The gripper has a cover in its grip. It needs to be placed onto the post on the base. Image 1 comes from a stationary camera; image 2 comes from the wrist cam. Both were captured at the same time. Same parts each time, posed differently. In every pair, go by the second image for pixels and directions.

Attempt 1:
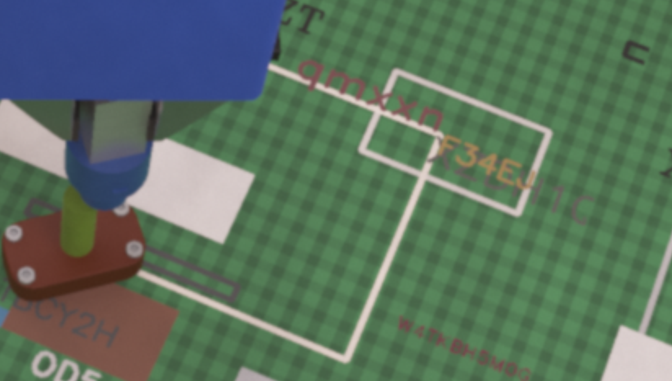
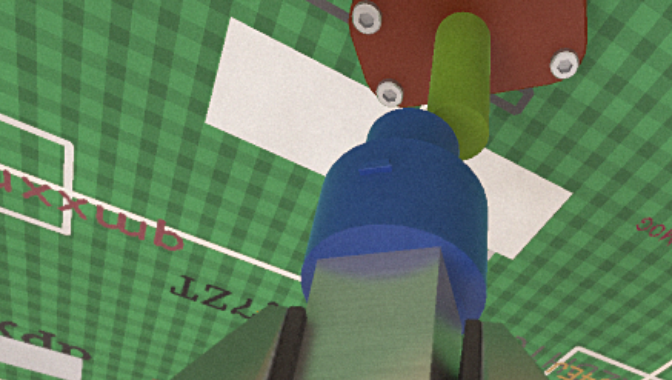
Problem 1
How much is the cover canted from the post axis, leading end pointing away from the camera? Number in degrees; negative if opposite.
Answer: 0

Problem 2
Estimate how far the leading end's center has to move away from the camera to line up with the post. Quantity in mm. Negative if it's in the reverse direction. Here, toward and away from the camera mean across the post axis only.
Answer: -2.7
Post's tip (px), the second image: (456,133)
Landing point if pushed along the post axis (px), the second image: (414,140)

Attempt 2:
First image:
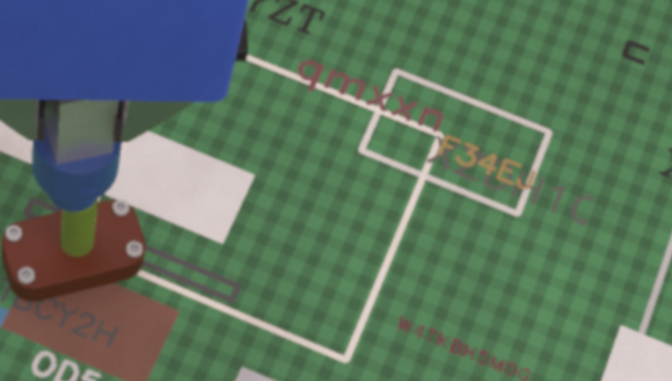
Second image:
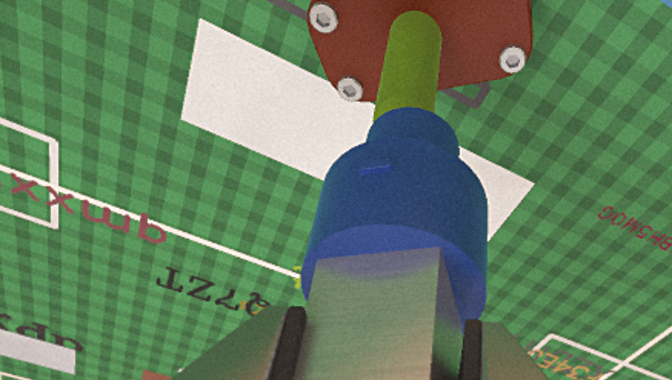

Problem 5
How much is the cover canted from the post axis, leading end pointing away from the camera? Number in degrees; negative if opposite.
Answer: 0

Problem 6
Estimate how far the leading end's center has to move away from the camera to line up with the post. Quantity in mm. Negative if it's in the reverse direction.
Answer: 3.1
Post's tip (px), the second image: (402,125)
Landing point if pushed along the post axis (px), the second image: (417,114)

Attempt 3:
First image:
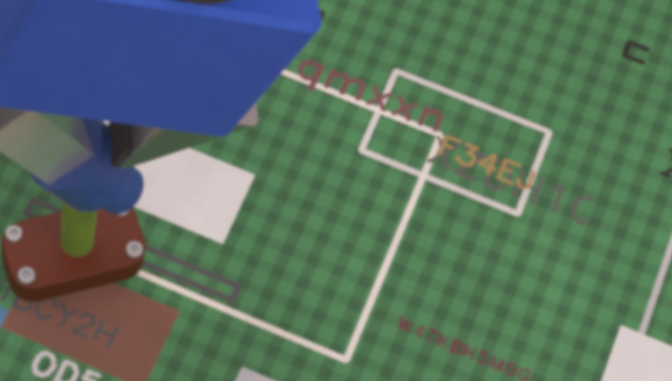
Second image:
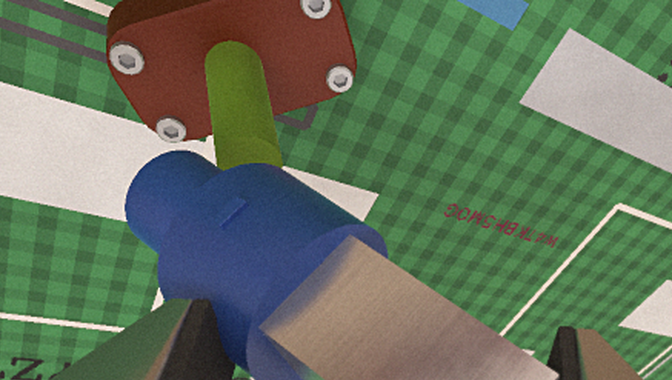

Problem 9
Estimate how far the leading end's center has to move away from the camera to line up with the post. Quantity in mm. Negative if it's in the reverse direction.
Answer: 2.9
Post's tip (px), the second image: (250,164)
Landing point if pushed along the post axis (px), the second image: (170,151)

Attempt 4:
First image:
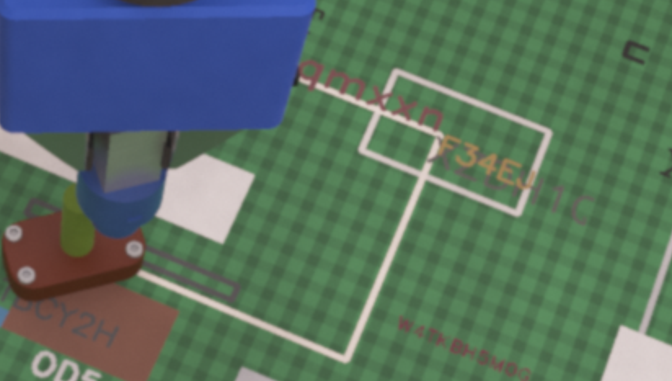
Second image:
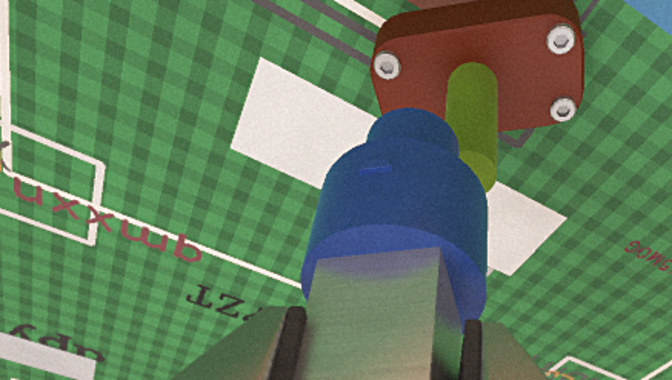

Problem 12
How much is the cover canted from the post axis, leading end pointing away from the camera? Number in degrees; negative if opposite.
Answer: 0

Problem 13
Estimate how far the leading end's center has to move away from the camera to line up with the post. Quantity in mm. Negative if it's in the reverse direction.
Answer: 12.3
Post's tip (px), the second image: (468,175)
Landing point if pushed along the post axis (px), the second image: (416,120)

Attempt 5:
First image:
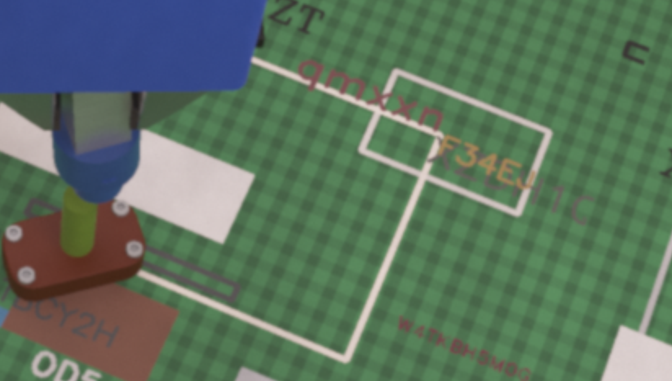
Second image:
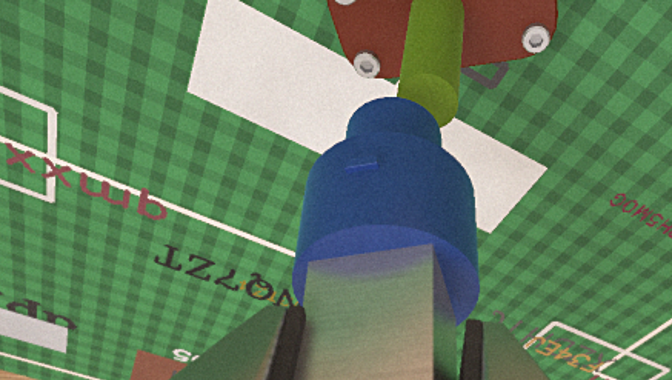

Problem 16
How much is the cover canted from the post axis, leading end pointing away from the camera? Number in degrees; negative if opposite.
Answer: -1
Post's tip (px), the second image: (427,103)
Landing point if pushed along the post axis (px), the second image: (400,100)

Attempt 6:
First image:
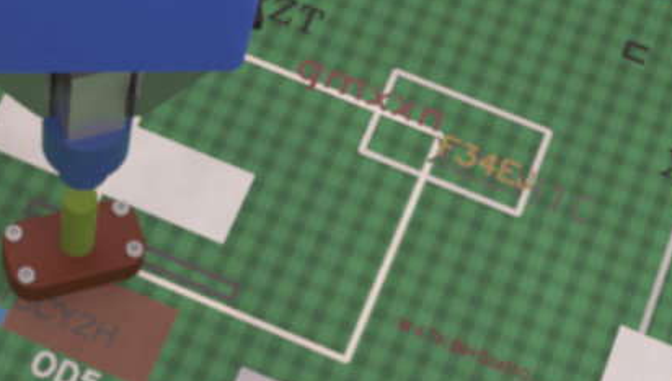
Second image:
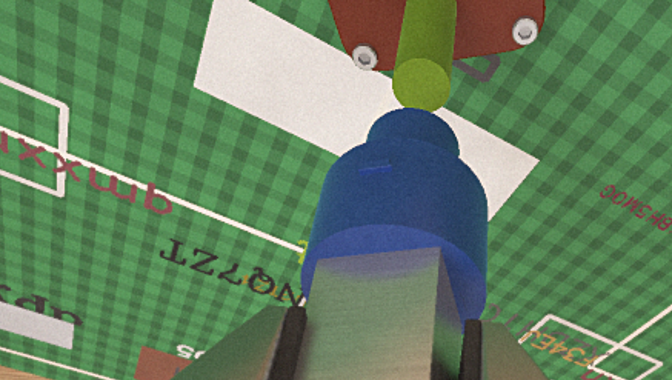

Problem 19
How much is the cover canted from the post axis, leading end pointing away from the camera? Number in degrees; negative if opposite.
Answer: 0

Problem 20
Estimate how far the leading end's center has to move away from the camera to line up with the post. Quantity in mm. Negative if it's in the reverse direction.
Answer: 0.0
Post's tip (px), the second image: (421,86)
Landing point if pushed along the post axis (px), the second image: (421,86)
